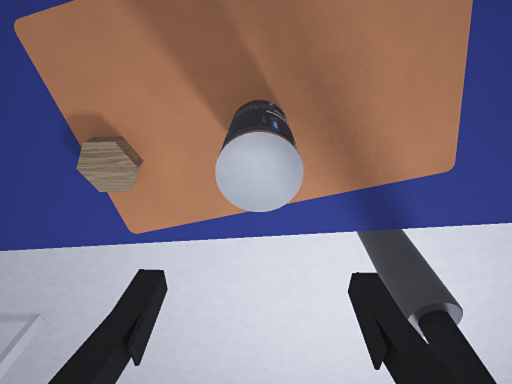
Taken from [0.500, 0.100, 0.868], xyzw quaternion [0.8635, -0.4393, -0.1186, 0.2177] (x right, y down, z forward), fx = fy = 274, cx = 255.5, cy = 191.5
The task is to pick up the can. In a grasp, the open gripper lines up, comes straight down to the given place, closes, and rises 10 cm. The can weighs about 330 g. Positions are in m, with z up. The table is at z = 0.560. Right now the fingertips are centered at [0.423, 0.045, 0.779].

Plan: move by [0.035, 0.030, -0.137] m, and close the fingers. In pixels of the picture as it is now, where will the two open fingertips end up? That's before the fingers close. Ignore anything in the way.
[203, 110] and [305, 111]

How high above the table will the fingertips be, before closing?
0.082 m

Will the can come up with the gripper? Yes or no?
No

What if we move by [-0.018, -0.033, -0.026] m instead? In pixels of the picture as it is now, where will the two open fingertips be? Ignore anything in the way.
[215, 287] and [355, 289]

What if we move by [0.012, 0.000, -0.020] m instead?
[189, 234] and [355, 236]
